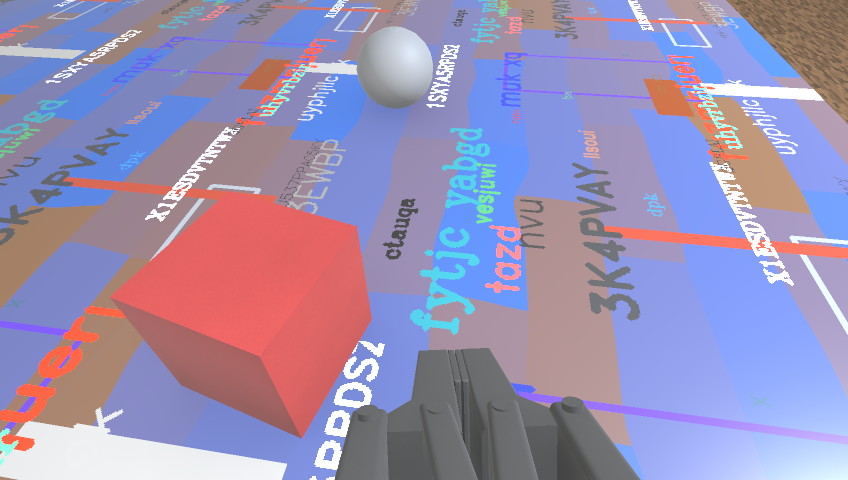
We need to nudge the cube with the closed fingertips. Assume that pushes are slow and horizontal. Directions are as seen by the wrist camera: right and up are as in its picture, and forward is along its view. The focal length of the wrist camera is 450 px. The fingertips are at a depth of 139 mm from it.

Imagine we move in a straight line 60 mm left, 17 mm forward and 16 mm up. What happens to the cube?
It slides along with almost no turn.
